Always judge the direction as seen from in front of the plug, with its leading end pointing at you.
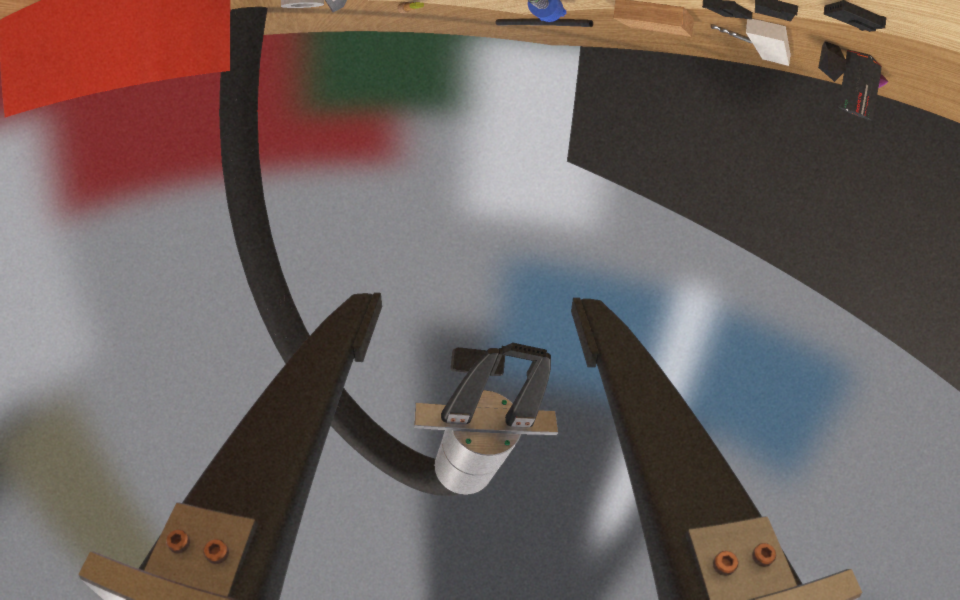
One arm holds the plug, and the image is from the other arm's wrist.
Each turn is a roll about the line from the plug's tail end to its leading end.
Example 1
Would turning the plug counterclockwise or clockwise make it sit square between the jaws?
Counterclockwise
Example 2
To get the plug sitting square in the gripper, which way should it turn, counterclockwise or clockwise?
Counterclockwise
